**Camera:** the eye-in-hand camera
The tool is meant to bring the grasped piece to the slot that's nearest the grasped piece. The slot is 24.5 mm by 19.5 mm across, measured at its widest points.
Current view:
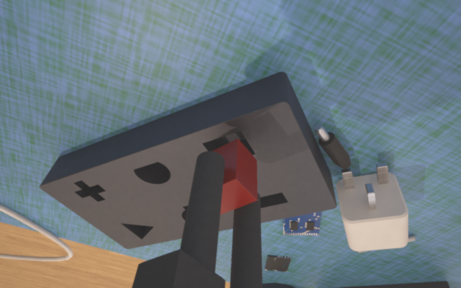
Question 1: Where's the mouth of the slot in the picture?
(229, 148)
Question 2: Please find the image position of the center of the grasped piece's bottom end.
(229, 157)
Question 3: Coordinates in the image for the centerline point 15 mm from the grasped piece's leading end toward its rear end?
(228, 178)
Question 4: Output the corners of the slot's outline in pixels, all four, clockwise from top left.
(202, 143), (240, 130), (255, 154), (218, 164)
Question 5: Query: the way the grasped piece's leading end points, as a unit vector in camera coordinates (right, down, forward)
[0.05, -0.67, 0.74]
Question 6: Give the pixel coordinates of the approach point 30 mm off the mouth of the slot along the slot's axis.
(223, 191)
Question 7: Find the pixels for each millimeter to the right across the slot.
1.7
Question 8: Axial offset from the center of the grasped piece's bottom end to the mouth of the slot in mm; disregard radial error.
8.0 mm
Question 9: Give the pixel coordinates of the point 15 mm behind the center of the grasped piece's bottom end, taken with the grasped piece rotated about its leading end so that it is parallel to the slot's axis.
(227, 179)
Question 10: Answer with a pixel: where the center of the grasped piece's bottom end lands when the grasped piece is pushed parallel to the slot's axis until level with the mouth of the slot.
(230, 147)
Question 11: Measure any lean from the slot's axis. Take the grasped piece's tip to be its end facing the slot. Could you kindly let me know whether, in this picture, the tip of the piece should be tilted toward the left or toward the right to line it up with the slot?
The tip should be tilted toward the right.
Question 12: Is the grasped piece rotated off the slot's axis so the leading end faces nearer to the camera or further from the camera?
further
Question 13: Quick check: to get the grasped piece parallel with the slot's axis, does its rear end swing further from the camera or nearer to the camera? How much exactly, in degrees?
3° further
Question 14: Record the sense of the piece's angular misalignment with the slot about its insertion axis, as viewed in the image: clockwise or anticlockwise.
anticlockwise
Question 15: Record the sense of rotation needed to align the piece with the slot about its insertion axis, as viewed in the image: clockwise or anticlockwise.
clockwise
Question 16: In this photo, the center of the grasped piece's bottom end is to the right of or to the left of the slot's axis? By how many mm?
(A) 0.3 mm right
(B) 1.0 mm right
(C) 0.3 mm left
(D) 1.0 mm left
B
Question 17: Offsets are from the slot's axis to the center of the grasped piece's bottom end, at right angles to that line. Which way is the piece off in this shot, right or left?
It's off to the right.
